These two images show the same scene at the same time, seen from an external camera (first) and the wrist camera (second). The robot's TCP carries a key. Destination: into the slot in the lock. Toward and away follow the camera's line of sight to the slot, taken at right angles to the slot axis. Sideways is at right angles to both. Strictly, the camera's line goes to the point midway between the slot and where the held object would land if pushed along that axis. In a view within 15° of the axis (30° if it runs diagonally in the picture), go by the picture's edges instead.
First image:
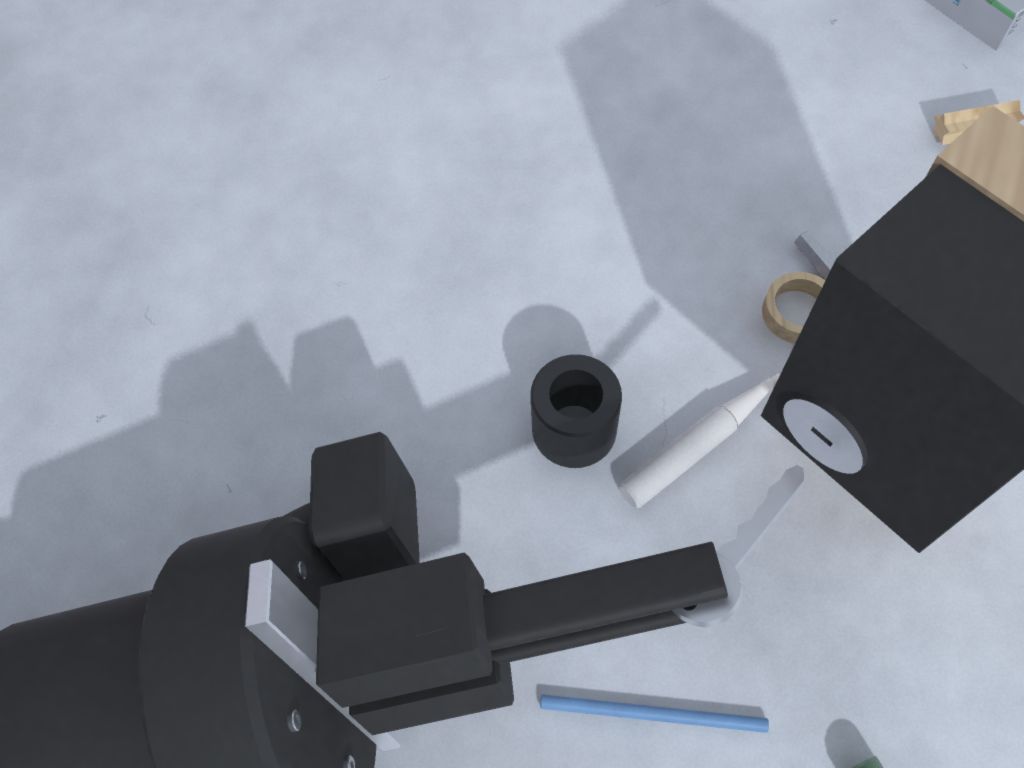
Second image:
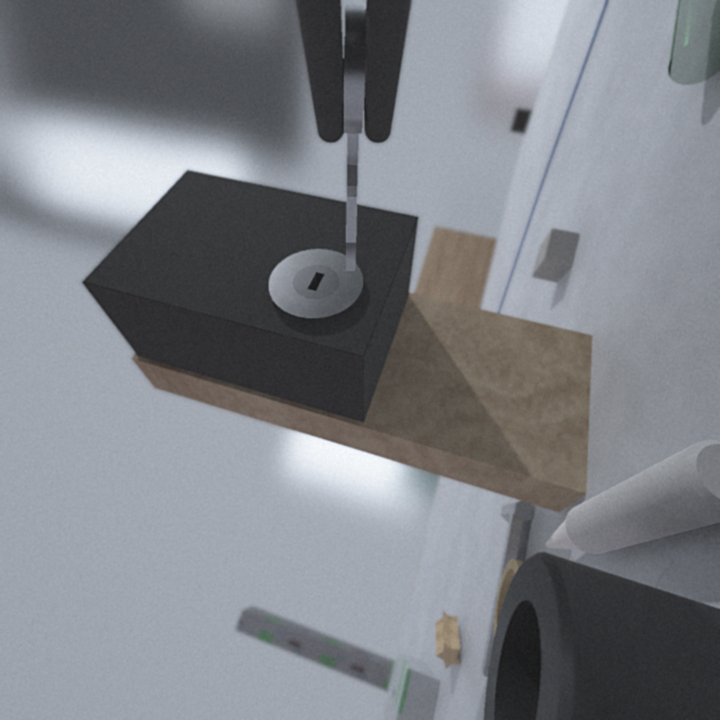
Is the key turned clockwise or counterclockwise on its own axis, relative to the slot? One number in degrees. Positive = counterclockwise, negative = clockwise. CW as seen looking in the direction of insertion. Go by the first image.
+19

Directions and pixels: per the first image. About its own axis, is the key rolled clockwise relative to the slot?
No

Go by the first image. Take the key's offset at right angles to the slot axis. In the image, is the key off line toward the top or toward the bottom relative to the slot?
Toward the bottom

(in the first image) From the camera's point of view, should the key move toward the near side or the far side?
Toward the near side.

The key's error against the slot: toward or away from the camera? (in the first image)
Away

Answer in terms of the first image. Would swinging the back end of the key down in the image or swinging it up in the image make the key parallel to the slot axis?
Up

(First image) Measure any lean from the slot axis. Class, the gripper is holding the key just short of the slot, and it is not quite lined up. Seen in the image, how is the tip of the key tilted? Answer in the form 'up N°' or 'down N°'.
up 6°

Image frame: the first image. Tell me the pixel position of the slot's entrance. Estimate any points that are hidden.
(821, 436)

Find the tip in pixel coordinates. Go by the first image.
(800, 468)

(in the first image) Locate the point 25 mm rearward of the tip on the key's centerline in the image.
(745, 537)

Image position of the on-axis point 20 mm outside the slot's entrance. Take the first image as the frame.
(770, 486)

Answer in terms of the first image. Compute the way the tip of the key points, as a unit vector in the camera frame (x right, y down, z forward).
[0.66, -0.69, 0.30]

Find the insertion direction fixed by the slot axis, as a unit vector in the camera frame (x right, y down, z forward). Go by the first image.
[0.74, -0.62, 0.27]

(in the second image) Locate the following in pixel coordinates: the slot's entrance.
(316, 281)

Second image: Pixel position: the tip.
(350, 268)

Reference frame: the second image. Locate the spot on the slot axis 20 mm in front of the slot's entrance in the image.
(308, 219)

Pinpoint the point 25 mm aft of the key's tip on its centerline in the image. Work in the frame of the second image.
(352, 171)

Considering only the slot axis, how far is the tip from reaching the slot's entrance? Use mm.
6.5 mm

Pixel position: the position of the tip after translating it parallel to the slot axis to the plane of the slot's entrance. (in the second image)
(351, 286)

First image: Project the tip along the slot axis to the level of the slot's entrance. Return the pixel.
(816, 453)
